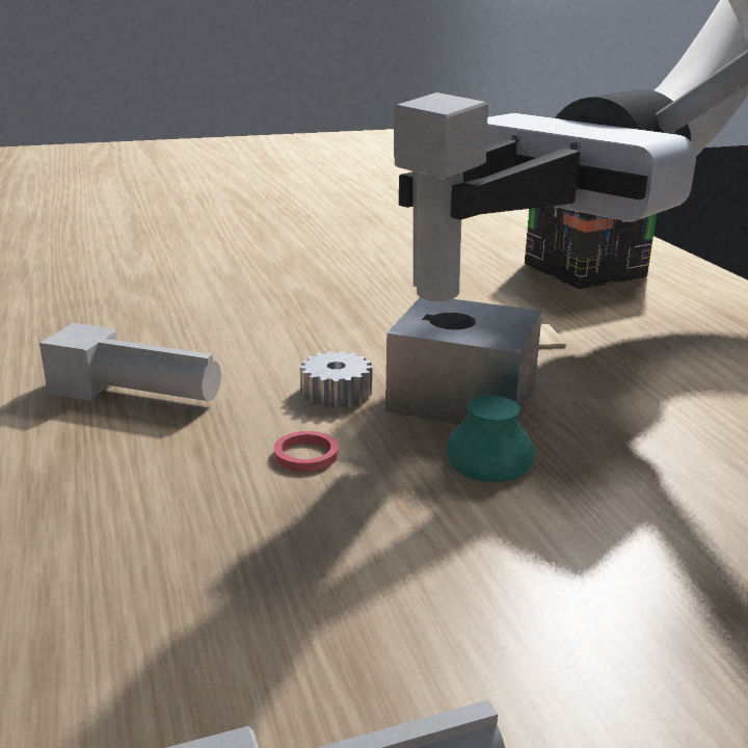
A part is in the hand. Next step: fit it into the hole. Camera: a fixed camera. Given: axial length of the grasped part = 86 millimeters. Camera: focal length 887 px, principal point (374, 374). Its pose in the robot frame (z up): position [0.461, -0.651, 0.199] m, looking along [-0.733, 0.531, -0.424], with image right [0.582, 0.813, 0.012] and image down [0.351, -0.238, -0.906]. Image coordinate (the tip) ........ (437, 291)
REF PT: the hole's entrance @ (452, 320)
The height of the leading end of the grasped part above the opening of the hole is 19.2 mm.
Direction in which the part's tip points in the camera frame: [0.02, 0.86, 0.51]
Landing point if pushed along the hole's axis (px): (436, 330)
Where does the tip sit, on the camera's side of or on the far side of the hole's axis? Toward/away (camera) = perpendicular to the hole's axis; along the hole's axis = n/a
Camera's side
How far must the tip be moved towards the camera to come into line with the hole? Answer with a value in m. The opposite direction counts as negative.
-0.0134
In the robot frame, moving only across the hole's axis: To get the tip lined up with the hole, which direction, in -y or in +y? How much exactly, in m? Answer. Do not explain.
+y, 0.0145 m
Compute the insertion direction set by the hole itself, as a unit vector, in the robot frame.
[0.00, 0.00, -1.00]
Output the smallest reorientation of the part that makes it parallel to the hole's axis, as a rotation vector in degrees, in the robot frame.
[-5, -4, 0]
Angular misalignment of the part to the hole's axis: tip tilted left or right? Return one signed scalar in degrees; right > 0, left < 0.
+1
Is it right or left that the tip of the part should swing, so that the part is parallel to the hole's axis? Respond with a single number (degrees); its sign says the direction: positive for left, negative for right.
+1
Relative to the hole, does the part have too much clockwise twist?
Yes.
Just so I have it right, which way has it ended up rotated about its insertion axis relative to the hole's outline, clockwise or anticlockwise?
Clockwise
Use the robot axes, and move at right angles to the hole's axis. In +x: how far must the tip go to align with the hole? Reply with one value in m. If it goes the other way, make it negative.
-0.0052
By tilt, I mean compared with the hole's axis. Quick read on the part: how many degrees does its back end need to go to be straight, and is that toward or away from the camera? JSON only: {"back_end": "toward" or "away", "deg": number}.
{"back_end": "away", "deg": 6}
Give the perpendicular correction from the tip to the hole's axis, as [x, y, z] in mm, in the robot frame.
[-5.2, 14.5, 0.0]
